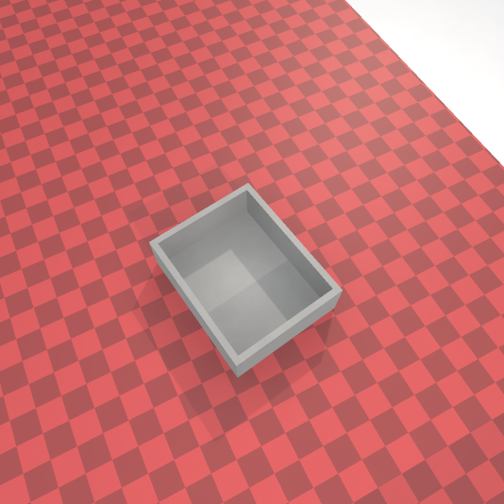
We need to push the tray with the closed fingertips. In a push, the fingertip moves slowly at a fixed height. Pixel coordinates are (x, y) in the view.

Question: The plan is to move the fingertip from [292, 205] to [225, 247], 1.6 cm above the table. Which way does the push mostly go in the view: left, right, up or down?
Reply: left

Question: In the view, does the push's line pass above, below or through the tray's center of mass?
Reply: Above it

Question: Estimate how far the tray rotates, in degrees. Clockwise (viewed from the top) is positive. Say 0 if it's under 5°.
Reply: -32
